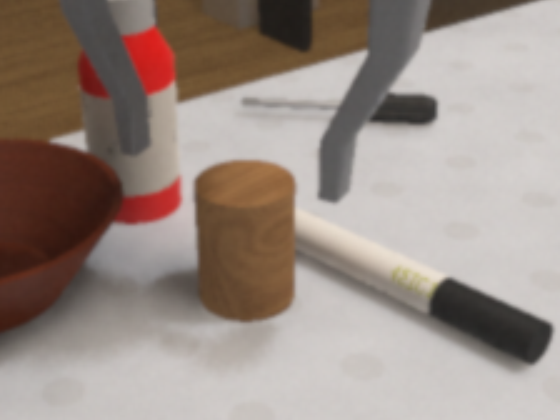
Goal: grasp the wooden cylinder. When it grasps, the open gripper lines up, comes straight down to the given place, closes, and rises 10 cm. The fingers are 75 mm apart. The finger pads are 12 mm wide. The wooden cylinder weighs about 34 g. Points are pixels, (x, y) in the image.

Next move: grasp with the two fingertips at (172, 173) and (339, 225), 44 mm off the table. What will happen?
It's held firmly, and lifts cleanly.
